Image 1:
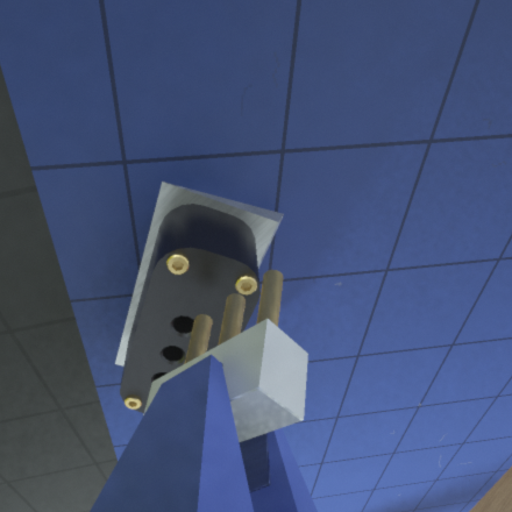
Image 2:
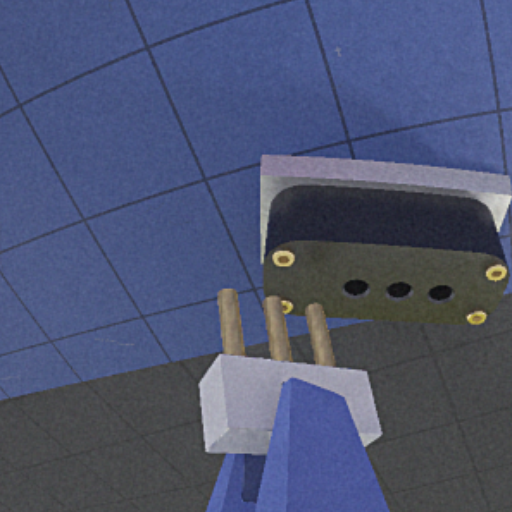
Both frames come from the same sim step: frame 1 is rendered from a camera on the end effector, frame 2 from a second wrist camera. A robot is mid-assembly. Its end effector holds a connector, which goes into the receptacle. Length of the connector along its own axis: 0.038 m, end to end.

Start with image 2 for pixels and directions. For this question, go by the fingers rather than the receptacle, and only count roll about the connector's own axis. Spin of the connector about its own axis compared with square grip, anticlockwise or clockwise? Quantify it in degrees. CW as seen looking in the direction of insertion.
anticlockwise, 6°
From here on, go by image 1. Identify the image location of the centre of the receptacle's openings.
x=173, y=355
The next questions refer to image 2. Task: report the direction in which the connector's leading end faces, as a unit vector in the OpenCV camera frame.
[-0.18, -0.86, 0.48]
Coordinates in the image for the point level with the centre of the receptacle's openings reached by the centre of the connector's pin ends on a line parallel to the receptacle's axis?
x=275, y=265
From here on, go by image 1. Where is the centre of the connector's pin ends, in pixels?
x=236, y=300
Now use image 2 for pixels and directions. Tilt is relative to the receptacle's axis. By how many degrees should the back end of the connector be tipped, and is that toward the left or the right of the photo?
11°, toward the left.
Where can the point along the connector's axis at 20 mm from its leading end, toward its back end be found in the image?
x=284, y=371
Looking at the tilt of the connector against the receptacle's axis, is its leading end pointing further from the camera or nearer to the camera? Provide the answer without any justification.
nearer
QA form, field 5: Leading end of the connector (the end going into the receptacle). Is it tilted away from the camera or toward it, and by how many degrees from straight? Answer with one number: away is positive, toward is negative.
-6°
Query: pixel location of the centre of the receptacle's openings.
x=399, y=291
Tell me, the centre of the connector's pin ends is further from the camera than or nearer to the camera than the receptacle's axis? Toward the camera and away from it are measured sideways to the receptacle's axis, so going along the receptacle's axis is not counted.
nearer
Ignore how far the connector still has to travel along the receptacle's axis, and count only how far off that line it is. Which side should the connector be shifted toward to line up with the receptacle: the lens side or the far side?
the far side
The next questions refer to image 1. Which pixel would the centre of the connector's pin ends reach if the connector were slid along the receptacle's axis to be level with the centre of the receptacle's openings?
x=234, y=271
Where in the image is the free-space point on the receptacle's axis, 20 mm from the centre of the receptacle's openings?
x=169, y=402
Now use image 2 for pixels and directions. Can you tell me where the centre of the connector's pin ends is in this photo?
x=272, y=301
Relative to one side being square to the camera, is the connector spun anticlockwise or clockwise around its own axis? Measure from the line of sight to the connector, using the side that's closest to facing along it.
clockwise
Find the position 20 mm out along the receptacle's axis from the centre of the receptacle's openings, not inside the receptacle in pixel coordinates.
x=405, y=350
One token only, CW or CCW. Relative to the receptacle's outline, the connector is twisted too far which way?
CW
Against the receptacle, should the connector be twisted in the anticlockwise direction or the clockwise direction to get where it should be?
anticlockwise
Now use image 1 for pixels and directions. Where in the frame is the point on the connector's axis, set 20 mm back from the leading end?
x=225, y=363
